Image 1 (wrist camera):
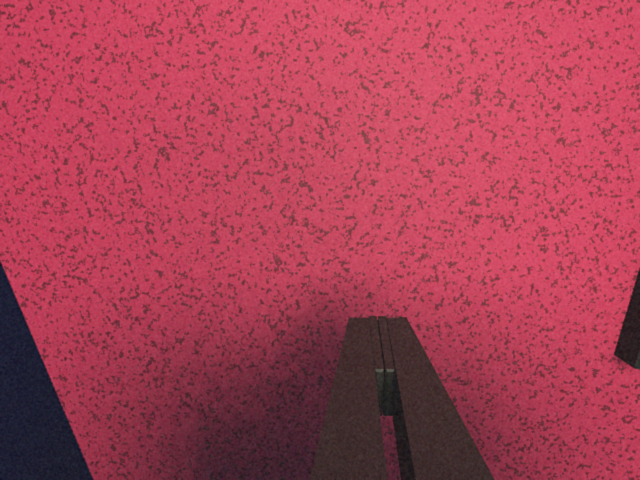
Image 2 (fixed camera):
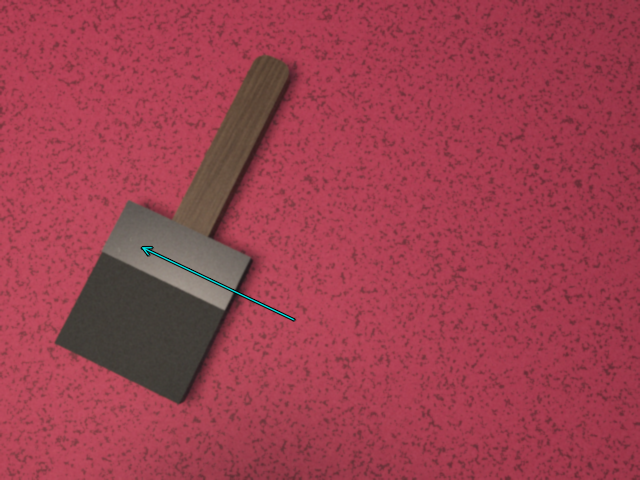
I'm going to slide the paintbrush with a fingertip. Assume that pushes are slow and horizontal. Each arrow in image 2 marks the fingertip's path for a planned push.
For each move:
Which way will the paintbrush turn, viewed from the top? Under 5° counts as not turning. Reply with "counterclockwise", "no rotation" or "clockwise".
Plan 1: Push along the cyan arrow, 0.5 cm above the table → clockwise
